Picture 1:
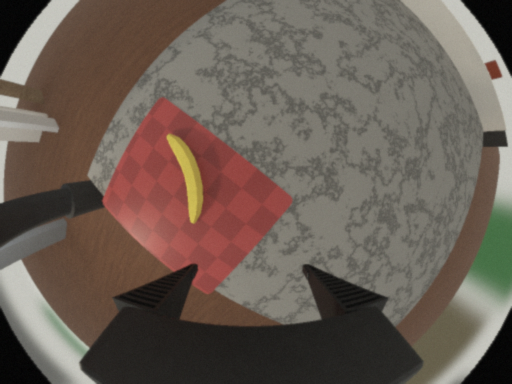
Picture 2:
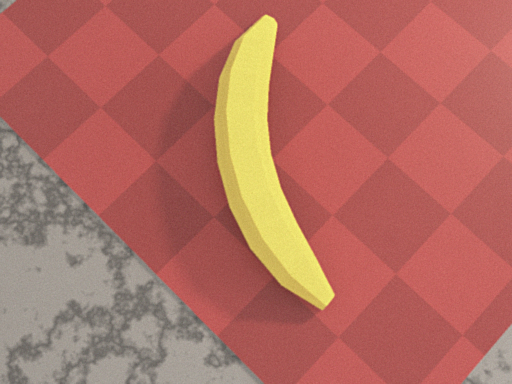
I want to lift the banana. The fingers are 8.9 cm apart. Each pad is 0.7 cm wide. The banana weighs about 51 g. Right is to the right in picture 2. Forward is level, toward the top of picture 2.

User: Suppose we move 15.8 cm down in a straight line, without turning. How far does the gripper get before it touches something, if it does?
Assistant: About 15.0 cm
